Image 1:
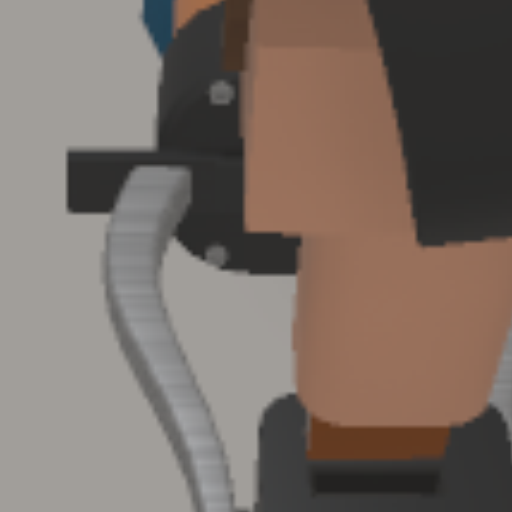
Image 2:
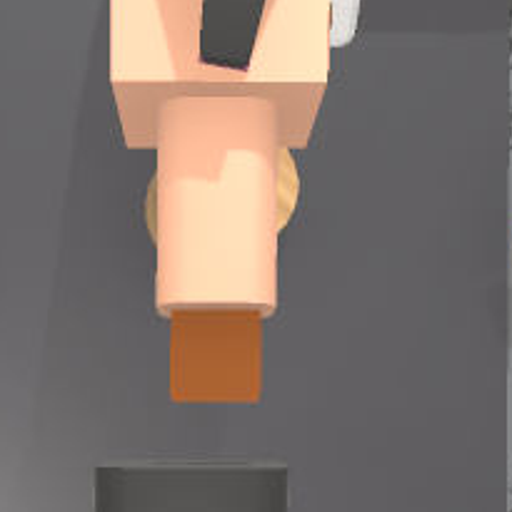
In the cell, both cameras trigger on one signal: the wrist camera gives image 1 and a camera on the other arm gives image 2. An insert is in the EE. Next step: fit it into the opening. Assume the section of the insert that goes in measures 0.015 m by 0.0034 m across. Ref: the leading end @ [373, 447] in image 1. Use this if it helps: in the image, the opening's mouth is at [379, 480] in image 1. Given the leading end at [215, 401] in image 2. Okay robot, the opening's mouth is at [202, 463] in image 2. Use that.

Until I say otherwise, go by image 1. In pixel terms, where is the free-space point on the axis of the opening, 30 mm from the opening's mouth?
[412, 299]
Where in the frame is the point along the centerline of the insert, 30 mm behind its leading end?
[409, 255]
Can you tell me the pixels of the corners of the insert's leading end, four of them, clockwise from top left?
[307, 435], [435, 434], [439, 458], [309, 459]
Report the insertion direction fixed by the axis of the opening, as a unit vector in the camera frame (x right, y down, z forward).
[-0.12, 0.70, 0.70]
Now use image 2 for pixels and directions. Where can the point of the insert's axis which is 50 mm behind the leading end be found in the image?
[217, 93]
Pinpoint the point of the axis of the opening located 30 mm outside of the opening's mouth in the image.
[203, 278]
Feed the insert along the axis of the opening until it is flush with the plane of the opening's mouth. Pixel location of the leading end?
[214, 462]
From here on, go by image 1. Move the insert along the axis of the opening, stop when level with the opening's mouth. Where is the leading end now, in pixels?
[364, 502]
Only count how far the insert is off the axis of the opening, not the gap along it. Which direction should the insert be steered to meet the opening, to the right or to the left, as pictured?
It should be steered to the right.
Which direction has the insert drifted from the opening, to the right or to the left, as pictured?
It has drifted to the left.
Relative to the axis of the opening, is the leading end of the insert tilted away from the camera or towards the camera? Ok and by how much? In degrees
Away, 3 deg
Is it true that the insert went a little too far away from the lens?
No
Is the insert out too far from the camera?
No
